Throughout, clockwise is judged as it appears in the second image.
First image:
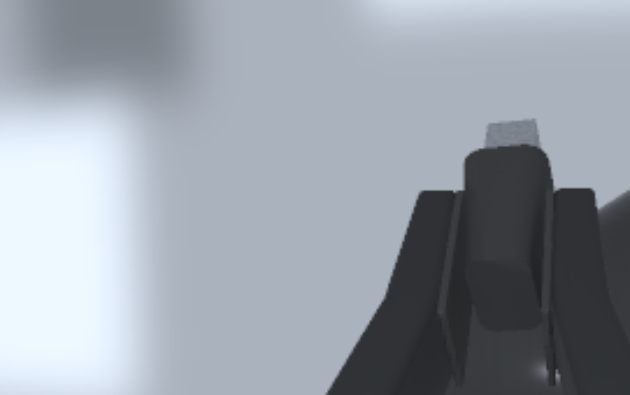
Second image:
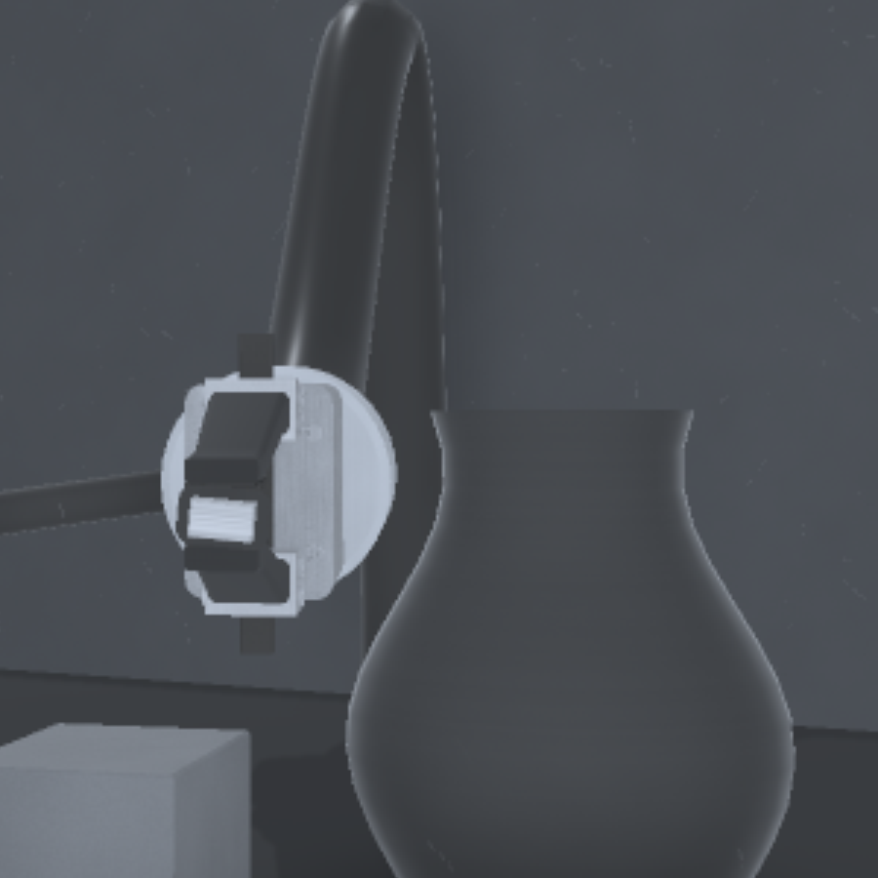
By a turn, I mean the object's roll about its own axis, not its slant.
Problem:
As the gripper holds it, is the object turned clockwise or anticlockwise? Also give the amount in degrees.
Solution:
Clockwise, 6 deg
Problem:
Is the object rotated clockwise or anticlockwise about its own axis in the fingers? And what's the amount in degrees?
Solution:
Clockwise, 6 deg
